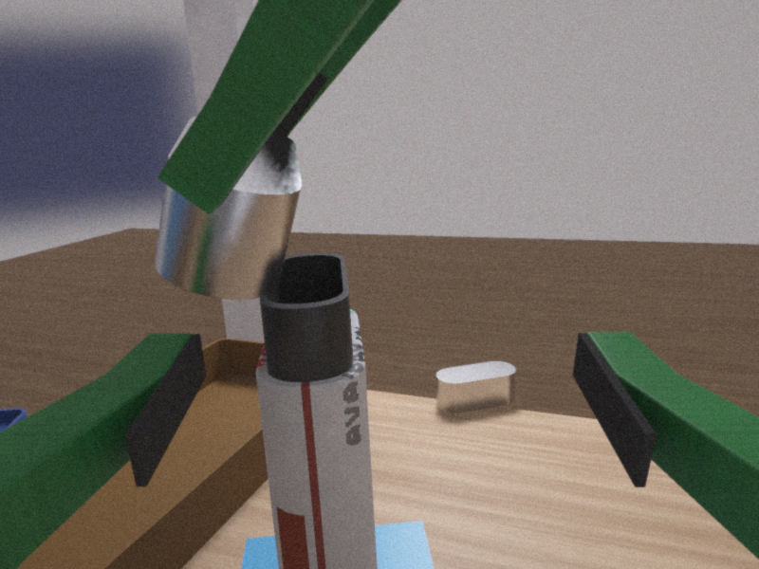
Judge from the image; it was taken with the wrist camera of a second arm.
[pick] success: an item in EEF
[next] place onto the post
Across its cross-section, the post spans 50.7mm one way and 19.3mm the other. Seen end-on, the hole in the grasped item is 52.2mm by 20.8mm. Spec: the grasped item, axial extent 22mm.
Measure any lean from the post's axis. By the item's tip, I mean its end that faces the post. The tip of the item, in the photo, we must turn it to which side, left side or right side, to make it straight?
right
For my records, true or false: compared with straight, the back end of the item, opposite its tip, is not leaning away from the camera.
True
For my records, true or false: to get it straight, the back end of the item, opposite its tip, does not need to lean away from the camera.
False
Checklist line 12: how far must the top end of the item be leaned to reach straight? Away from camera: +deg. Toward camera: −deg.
12.7°
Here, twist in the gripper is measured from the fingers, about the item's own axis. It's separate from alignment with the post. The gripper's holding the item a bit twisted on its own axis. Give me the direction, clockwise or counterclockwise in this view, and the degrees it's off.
Counterclockwise, 7.4°
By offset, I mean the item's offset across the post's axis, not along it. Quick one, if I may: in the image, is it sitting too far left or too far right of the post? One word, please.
left
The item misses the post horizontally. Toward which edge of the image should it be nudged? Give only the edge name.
right
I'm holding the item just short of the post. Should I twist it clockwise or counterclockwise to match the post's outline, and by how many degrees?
Clockwise, 5.8 degrees.
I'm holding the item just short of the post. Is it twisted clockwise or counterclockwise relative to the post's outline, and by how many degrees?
Counterclockwise, 5.8 degrees.
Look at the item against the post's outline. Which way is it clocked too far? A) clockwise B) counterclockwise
B
